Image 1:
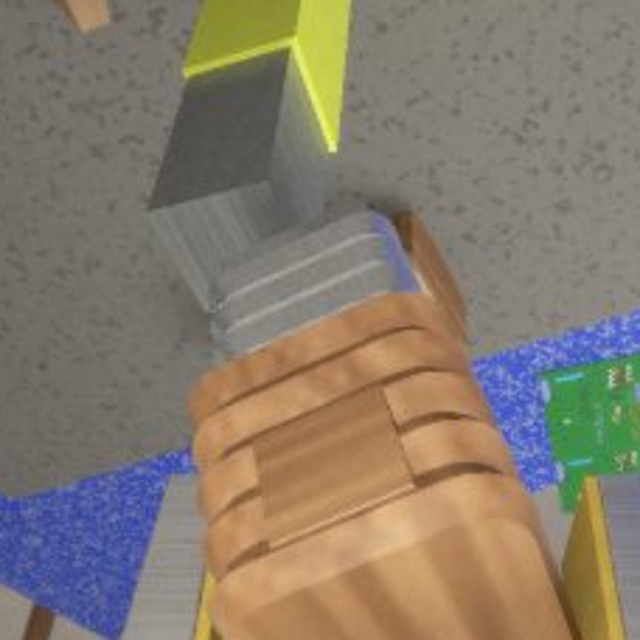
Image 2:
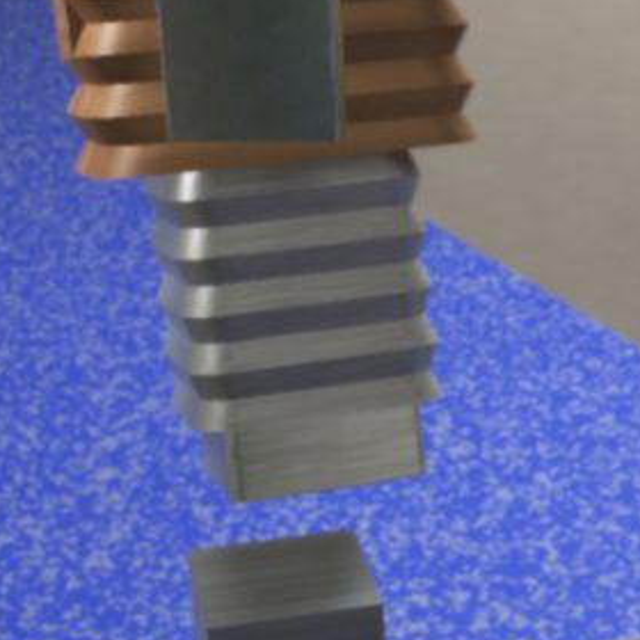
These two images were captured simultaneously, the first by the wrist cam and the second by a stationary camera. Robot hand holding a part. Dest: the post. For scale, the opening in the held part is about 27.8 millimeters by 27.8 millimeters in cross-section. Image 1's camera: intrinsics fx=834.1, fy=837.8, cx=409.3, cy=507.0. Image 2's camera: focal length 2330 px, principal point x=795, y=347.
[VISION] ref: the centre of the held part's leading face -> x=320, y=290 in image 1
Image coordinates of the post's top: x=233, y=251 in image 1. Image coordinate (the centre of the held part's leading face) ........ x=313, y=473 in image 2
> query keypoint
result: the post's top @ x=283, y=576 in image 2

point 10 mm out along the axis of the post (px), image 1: x=227, y=282
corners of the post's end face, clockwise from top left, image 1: x=145, y=212, x=267, y=180, x=314, y=287, x=204, y=312
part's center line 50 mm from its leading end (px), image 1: x=370, y=461
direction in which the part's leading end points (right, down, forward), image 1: [-0.23, -0.72, 0.65]
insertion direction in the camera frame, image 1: [0.00, -0.80, 0.60]
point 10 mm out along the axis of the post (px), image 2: x=279, y=517
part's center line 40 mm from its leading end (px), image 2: x=284, y=221
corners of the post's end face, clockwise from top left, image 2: x=187, y=550, x=353, y=528, x=383, y=603, x=207, y=629
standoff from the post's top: 8.6 mm
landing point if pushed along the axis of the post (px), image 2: x=316, y=522
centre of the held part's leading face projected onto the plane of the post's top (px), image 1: x=322, y=263
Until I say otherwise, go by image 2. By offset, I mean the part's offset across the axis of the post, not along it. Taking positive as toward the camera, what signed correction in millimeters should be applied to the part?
+17.3 mm
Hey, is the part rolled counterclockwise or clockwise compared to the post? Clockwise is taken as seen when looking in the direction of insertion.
counterclockwise
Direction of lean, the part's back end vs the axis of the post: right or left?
left
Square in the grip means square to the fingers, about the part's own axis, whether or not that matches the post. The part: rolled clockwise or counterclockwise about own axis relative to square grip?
counterclockwise
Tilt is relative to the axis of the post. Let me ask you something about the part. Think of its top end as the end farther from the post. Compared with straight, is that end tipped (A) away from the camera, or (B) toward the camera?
A
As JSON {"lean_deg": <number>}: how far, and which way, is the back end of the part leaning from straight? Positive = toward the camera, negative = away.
{"lean_deg": -14}
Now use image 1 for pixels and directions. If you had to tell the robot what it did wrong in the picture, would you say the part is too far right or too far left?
I'd say it's too far right.
